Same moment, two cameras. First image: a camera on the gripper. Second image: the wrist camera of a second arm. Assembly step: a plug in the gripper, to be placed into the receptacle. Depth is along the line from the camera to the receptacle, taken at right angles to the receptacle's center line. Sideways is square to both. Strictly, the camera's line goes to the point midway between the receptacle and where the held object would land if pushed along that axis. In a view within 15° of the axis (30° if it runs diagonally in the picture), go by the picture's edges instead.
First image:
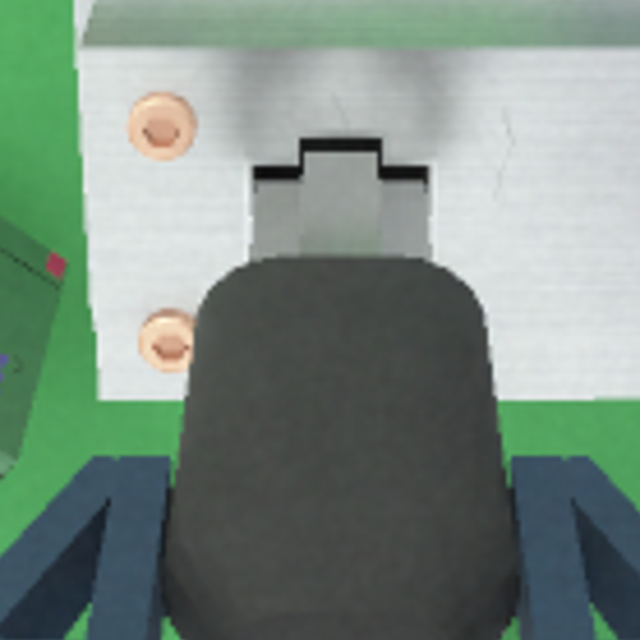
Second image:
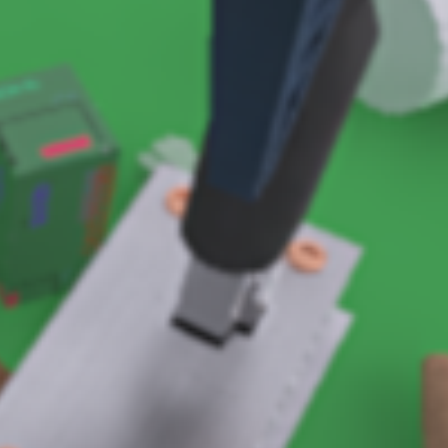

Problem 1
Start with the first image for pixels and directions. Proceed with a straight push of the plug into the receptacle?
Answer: Yes. It's lined up and straight, so guide it straight in.
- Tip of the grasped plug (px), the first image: [340, 223]
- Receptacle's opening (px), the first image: [340, 212]
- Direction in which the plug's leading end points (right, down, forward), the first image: [0.00, -0.30, 0.95]
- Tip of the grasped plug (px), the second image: [217, 294]
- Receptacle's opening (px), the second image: [215, 302]
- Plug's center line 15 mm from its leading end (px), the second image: [244, 217]
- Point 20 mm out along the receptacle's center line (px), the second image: [251, 197]
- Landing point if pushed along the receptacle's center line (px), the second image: [215, 302]
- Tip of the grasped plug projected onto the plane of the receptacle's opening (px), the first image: [340, 212]
